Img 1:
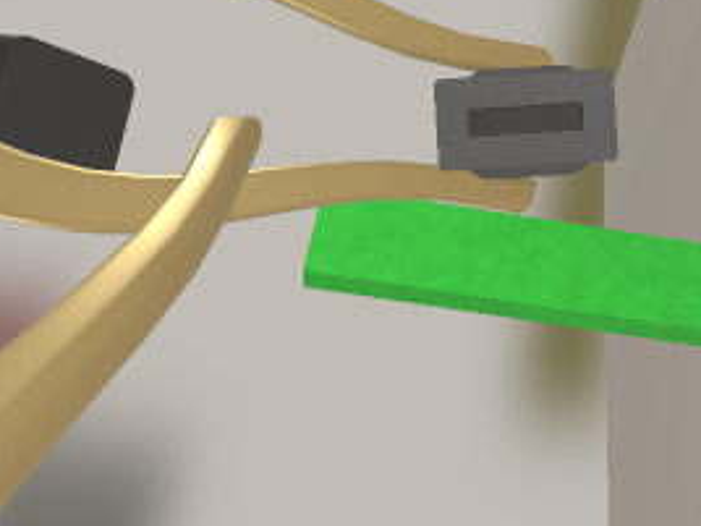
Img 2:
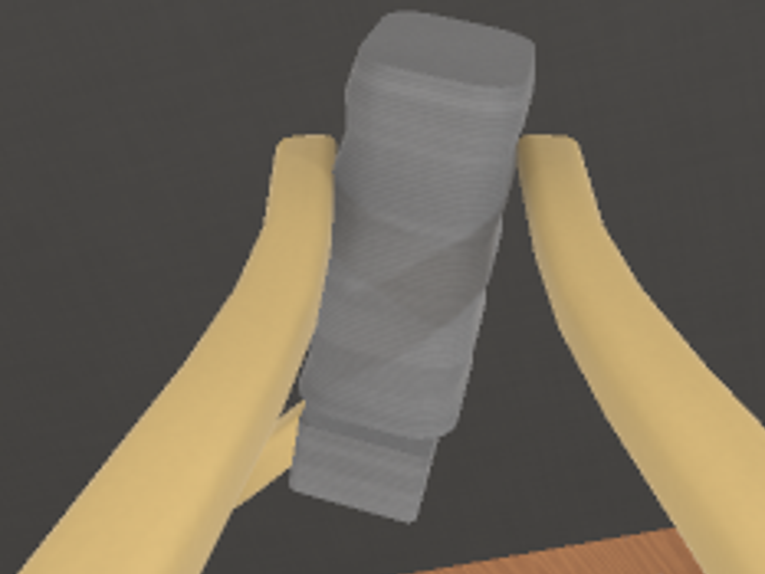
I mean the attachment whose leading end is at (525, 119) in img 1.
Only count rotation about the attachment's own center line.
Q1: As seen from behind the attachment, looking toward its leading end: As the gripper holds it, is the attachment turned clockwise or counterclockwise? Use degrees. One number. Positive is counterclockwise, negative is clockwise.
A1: -12
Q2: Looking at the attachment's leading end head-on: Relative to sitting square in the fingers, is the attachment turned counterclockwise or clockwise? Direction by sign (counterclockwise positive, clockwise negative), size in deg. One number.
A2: +12
